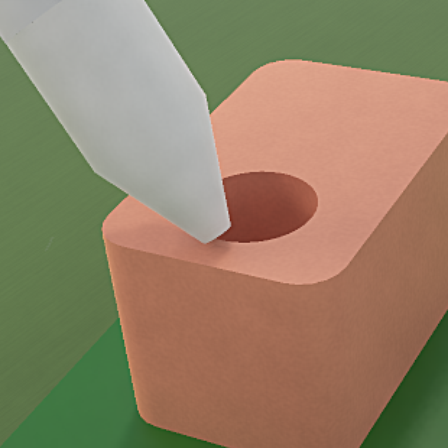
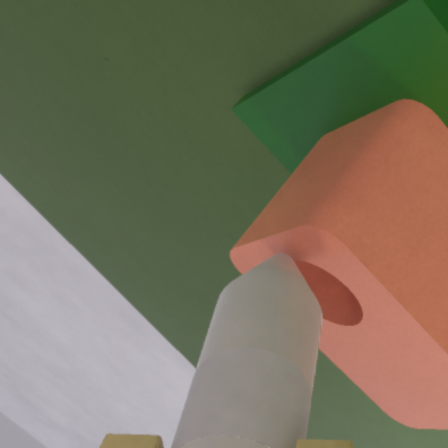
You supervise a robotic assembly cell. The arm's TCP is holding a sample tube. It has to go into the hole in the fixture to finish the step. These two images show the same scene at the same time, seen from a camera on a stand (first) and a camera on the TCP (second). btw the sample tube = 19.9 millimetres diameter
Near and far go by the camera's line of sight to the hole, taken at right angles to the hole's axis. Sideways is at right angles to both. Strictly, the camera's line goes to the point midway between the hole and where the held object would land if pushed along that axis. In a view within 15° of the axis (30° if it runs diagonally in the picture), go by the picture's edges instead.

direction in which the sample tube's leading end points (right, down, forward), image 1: [0.55, 0.78, 0.29]
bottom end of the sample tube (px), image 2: [281, 262]
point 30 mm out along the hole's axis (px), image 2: [240, 406]
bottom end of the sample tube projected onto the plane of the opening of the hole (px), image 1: [218, 242]
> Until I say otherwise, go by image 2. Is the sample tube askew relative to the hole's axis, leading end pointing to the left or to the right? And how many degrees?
left, 14°
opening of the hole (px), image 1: [253, 205]
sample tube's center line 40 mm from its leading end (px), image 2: [251, 395]
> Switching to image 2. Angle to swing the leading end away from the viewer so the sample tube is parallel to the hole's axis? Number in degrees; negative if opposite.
-32
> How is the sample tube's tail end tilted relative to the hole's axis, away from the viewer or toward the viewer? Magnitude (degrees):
toward, 32°
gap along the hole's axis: 1.6 mm
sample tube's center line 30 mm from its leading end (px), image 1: [102, 62]
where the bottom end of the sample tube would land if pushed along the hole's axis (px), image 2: [285, 257]
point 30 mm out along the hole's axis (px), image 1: [234, 24]
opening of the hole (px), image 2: [321, 293]
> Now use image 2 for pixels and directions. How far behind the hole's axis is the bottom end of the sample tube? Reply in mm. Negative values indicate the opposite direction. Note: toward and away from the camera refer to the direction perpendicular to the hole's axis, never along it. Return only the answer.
-4.1
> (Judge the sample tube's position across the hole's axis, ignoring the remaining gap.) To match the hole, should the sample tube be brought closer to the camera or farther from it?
Farther
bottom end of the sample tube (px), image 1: [217, 234]
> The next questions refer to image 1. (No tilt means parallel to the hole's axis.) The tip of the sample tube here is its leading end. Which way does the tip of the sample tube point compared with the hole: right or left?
Right
